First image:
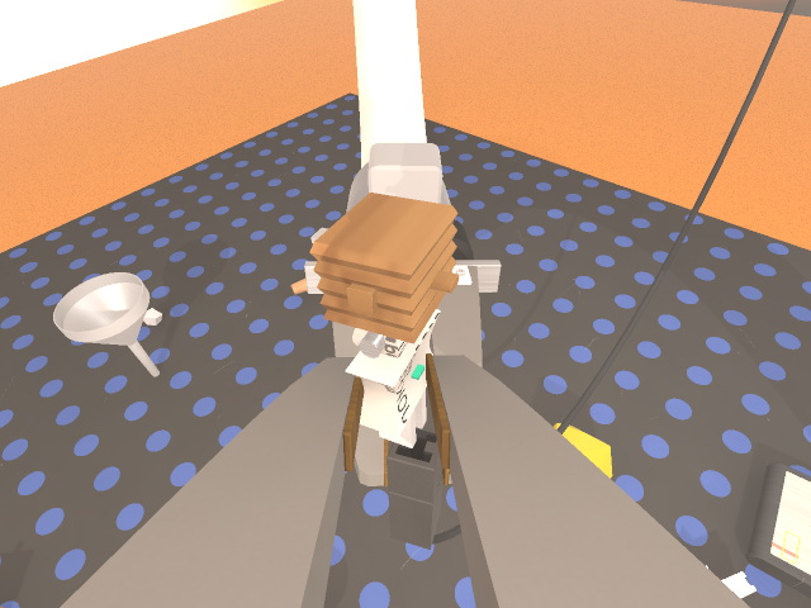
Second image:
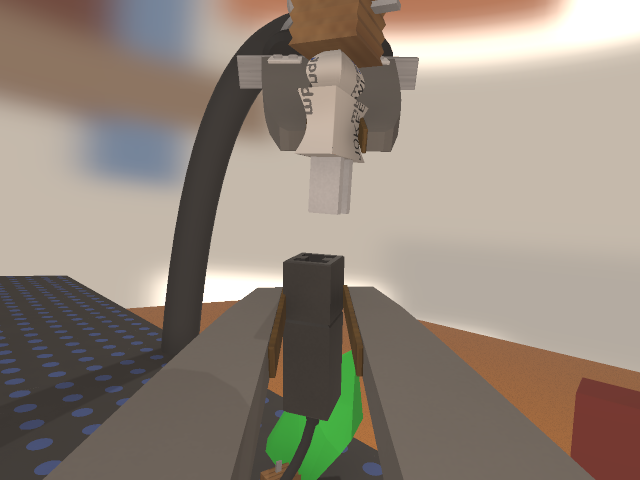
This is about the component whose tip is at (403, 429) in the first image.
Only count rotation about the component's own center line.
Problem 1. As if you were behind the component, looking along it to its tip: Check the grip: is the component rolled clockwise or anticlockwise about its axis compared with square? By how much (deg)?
Clockwise, 26.2°
